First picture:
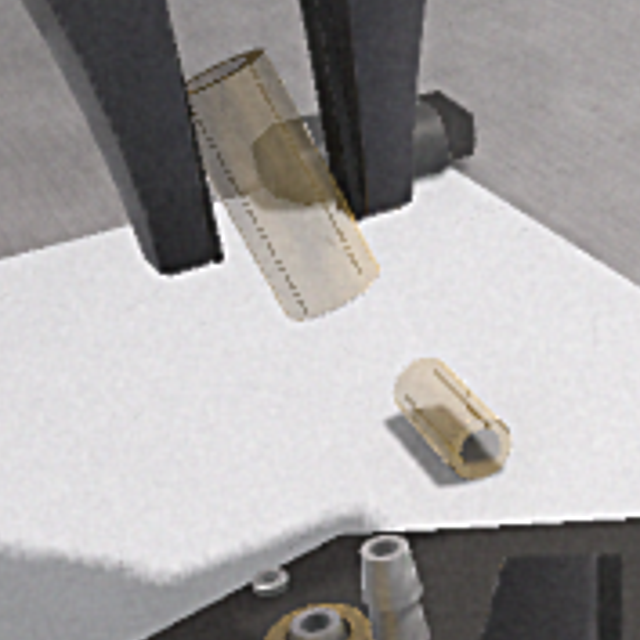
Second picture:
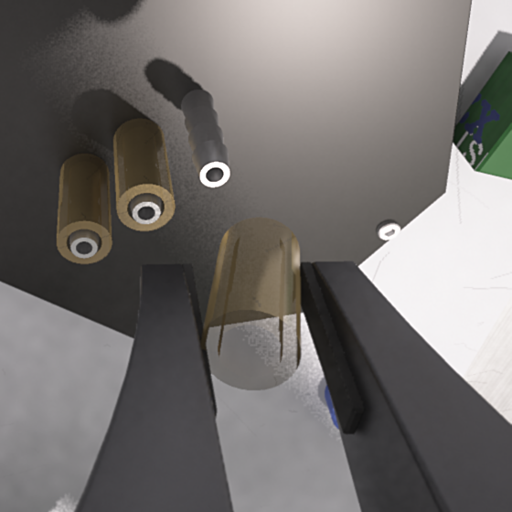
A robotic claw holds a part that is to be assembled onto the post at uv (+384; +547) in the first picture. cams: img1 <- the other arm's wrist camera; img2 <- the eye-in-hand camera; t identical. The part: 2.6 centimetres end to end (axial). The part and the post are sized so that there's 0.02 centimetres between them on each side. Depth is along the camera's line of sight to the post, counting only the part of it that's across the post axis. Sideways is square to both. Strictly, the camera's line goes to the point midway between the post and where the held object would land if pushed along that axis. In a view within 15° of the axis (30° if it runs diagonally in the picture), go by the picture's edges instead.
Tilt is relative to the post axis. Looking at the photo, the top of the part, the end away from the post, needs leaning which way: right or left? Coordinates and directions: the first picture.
right
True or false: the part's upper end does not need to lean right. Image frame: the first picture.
false
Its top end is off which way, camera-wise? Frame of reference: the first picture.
Away from the camera.
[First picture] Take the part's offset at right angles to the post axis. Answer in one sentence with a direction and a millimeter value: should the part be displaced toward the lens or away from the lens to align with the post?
It should be displaced 6.3 mm toward the lens.
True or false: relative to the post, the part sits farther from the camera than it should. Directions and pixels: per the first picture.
True
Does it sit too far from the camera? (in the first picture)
Yes.
